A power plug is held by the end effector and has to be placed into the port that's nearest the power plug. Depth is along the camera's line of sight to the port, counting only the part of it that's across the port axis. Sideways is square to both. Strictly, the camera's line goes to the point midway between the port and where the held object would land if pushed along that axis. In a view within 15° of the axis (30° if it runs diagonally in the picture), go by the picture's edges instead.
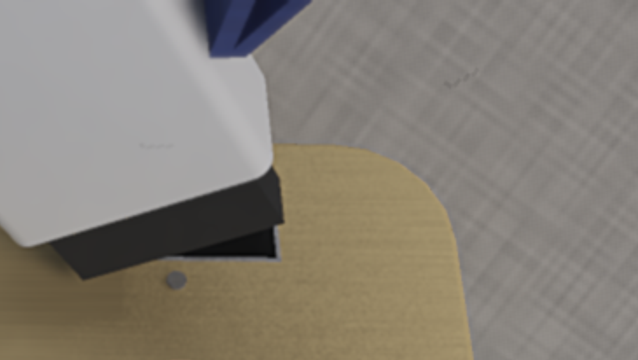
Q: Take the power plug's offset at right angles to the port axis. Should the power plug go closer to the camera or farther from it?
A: Farther
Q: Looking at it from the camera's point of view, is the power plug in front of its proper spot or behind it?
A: front
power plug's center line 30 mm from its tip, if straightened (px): (248, 18)
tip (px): (179, 217)
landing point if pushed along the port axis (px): (166, 252)
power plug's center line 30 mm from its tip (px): (48, 44)
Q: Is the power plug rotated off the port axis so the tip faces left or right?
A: right
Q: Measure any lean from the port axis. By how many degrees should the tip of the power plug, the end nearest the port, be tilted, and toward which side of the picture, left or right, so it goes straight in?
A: 30° to the left
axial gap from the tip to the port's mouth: 6.6 mm
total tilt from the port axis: 32°
